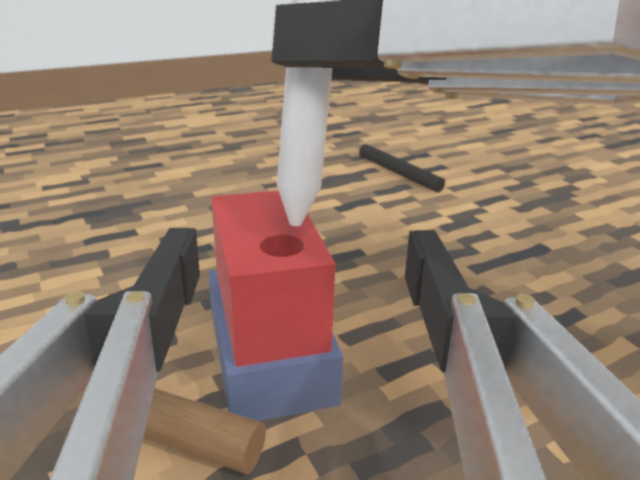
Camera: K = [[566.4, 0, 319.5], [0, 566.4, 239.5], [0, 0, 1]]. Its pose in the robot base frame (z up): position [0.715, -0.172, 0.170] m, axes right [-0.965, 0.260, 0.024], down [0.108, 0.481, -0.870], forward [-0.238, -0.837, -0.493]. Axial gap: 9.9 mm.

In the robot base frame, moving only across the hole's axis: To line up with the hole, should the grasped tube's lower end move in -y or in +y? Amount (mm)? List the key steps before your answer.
Move right ≈ -4.9 mm, along [-0.98, 0.21, 0.00]
Move away from the camera ≈ 2.6 mm, along [-0.21, -0.98, 0.00]
y: -4.9 × 0.21 + 2.6 × -0.98 = -3.6 mm
Answer: -y, 3.6 mm
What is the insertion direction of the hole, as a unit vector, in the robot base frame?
[0.00, 0.00, -1.00]
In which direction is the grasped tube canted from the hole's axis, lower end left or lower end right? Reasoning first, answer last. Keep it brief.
Lower end at [295, 225]
50 mm back along its center line: [308, 81]
If it were straight, that would be at [295, 83]
The difference has a component of 13.7 px right
At about 3.05 px/mm, that's 13.7 / 3.05 = 4.5 mm
Its top leans asin(4.5 / 50) = 5° that way, so its lower end points left
Answer: left
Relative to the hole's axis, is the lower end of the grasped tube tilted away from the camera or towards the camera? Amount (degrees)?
towards, 21°
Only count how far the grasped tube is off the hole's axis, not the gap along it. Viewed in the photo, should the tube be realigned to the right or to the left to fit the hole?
Left
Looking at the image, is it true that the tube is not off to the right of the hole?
No
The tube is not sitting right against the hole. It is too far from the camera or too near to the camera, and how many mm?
Too near to the camera, by 2.6 mm.
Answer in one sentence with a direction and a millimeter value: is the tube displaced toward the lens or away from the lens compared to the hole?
It is displaced 2.6 mm toward the lens.
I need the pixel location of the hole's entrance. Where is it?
[281, 245]
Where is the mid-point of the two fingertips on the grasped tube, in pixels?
[299, 45]
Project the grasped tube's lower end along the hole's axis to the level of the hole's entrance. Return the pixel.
[295, 249]
